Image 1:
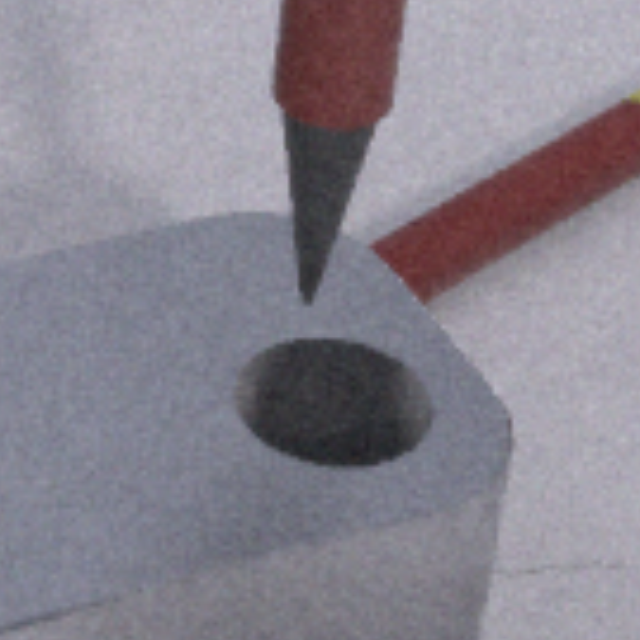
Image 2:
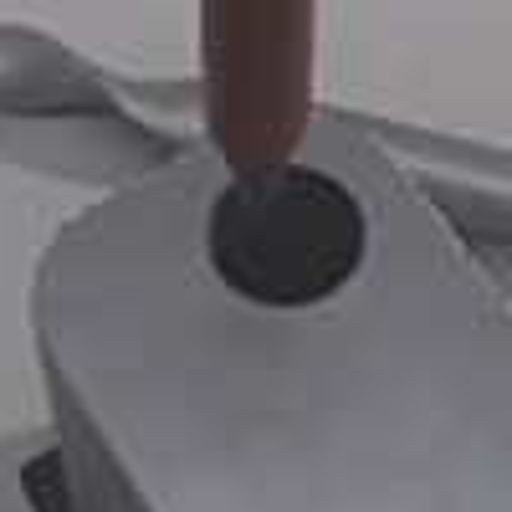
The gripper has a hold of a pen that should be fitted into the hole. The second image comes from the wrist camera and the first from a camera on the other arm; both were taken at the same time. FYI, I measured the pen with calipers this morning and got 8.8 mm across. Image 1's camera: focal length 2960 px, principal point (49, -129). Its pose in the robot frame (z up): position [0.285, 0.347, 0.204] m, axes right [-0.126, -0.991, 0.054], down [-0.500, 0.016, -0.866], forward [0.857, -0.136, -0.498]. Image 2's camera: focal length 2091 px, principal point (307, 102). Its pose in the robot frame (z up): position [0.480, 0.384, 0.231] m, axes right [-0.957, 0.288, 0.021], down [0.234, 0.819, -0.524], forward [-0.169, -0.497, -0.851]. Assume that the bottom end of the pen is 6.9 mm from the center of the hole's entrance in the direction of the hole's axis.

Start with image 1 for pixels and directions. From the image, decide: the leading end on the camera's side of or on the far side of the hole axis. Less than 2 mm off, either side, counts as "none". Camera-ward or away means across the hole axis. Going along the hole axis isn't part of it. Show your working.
Image 1: leading end at (306, 301), hole at (333, 401)
Image 2: leading end at (256, 225), hole at (285, 234)
Let g be the gap along the axis, d the offset away from image 1's camera, and s the offset to the right in image 1
s ≈ -2.9 mm
In image 1 it looks 7.0 mm out along the axis: 0.77 g + 0.64 d + 0.01 s = 7.0
In image 2 it looks -2.6 mm across the axis (right is positive): -1.0 d - 0.03 s = -2.6
Solving: g = 6.9 mm, d = 2.7 mm
Answer: far side
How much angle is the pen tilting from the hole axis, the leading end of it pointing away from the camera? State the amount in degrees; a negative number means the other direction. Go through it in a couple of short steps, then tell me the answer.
Leading end at (306, 301)
20 mm back along its center line: (334, 80)
If it were straight, that would be at (334, 80)
The difference has a component of 0.0 px towards the camera
At about 7.67 px/mm, that's 0.0 / 7.67 = 0.0 mm
Its top leans asin(0.0 / 20) = 0° that way
Answer: 0
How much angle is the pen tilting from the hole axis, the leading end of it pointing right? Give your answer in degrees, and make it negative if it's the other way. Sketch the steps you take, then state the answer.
Leading end at (306, 301)
20 mm back along its center line: (334, 80)
If it were straight, that would be at (334, 80)
The difference has a component of 0.0 px left
At about 14.09 px/mm, that's 0.0 / 14.09 = 0.0 mm
Its top leans asin(0.0 / 20) = 0° that way
Answer: 0
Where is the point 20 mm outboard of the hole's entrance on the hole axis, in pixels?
(361, 186)
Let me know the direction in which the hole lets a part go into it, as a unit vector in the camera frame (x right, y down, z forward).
[-0.05, 0.87, 0.50]
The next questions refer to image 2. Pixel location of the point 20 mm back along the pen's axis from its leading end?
(257, 108)
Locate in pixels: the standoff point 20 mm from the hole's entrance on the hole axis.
(288, 122)
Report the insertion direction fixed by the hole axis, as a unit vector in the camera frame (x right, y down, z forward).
[-0.02, 0.52, 0.85]
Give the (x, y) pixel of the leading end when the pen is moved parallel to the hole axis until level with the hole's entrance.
(256, 261)
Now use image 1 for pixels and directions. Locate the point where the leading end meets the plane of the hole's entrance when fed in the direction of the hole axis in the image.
(297, 373)
